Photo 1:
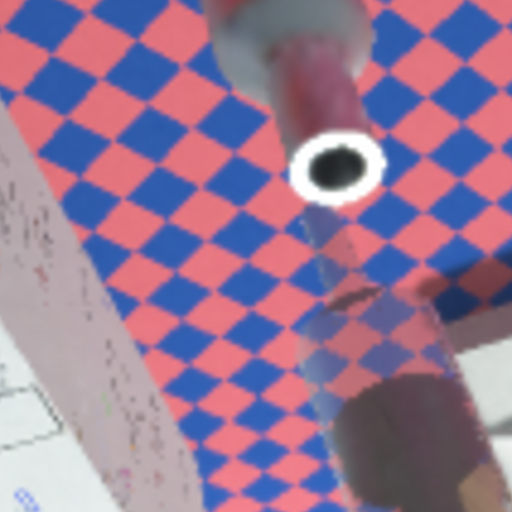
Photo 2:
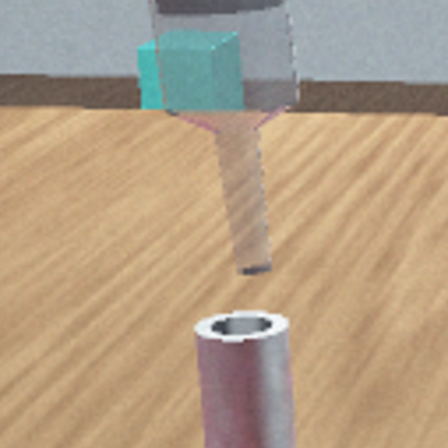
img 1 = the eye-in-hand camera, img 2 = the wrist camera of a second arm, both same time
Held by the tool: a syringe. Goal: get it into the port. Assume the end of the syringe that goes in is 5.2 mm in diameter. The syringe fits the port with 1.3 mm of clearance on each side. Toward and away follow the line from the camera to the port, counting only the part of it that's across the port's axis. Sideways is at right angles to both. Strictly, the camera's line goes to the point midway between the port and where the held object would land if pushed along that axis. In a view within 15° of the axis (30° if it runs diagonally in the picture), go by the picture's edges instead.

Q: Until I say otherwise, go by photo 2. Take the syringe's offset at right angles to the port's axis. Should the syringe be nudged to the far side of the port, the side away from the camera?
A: Yes

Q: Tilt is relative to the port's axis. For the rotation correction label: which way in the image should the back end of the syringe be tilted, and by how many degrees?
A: Right, 3°

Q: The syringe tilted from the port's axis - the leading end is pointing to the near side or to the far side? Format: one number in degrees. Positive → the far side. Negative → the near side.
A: -3

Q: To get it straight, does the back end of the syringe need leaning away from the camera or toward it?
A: Toward the camera

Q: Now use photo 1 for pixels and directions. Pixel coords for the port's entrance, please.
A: [337, 169]

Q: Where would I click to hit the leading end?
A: [318, 213]

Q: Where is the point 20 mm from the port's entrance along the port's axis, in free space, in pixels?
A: [373, 284]

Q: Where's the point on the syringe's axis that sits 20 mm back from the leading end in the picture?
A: [366, 335]

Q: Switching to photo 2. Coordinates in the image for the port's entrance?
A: [241, 325]

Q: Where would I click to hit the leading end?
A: [254, 270]

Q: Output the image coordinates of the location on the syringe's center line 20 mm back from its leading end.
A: [233, 109]

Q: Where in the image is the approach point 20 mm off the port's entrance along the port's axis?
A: [229, 170]

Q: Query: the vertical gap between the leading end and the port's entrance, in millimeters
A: 8.1 mm

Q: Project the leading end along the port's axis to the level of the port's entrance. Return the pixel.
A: [259, 332]

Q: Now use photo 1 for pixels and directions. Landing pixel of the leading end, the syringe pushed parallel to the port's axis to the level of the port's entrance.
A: [304, 168]

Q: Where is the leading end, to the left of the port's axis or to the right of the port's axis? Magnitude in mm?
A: left, 3.7 mm

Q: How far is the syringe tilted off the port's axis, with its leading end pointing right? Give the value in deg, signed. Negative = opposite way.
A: -4

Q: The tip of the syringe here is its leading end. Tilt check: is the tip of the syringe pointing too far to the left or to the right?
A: left
